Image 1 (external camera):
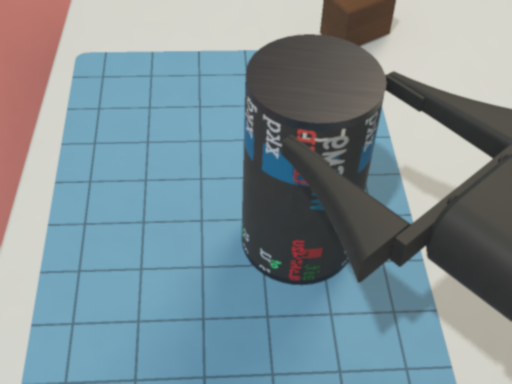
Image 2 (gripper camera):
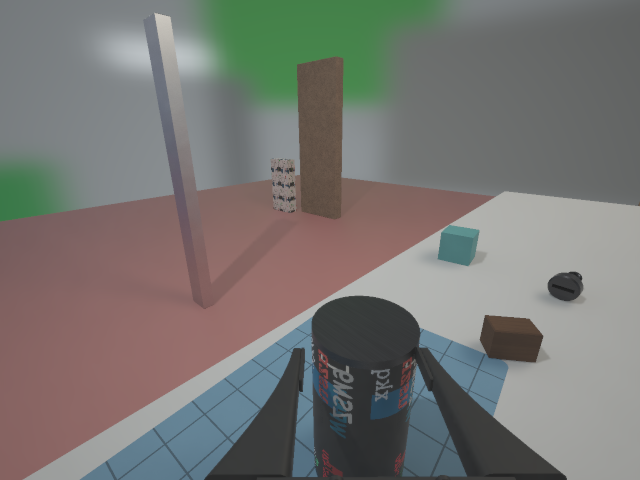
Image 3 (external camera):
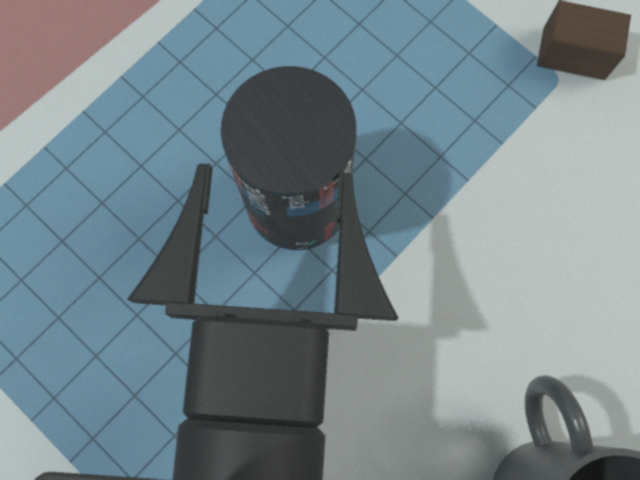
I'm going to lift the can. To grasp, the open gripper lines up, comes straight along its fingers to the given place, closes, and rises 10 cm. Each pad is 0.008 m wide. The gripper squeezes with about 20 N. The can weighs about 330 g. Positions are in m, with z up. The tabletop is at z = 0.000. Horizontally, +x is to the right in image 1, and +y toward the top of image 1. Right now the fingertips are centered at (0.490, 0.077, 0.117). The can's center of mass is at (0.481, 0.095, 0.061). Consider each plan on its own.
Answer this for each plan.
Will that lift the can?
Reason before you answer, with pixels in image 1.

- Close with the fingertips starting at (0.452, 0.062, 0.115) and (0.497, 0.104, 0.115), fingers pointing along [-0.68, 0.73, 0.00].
Open fingertips: (254, 133) and (348, 75)
Their height above the table: 0.115 m
Way in: a finger hits the can at (381, 102).
Answer: No

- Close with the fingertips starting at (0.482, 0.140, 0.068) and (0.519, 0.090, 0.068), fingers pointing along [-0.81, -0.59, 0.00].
Open fingertips: (305, 101) and (380, 165)
Their height above the table: 0.068 m
Way in: clear.
The fingers overlap it by 0.005 m from their tips.
They meet a corner or a slope.
That's too steep for friction to hold.
Answer: No
